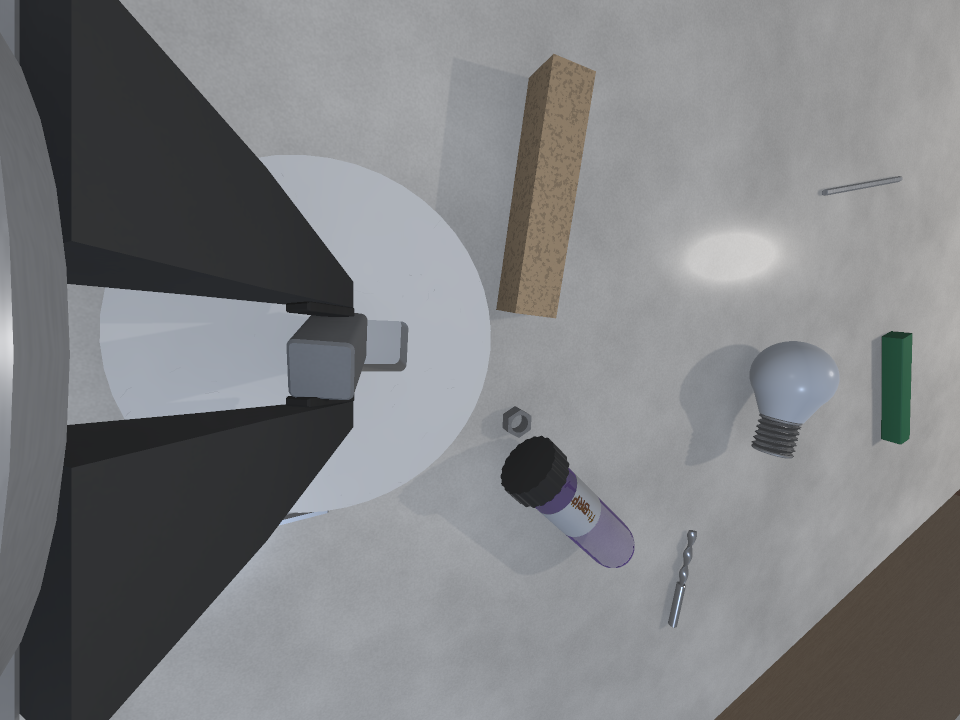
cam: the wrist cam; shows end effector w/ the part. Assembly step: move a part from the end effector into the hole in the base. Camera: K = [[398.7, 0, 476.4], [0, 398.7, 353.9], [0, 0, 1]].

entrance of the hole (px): (381, 346)
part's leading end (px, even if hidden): (340, 335)
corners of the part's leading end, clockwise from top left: (315, 311), (365, 315), (363, 358), (316, 355)
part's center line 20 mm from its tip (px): (324, 365)
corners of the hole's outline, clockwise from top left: (355, 319), (408, 321), (406, 371), (354, 371)
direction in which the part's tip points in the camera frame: [-0.13, -0.38, 0.92]
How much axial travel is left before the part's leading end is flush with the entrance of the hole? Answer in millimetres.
Can't tell exactly when looking along the axis: roughly 0 to 10 mm. A look from the side would settle it.
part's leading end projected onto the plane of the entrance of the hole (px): (340, 333)
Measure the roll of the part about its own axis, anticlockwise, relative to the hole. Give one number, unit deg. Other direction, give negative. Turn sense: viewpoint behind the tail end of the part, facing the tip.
0
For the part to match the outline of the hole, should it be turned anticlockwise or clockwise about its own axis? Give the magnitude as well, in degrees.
0 degrees
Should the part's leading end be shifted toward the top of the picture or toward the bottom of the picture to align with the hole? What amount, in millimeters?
down, 4 mm
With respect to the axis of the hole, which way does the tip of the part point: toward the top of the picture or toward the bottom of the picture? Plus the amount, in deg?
up, 12 degrees
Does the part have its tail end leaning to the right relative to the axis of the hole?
no
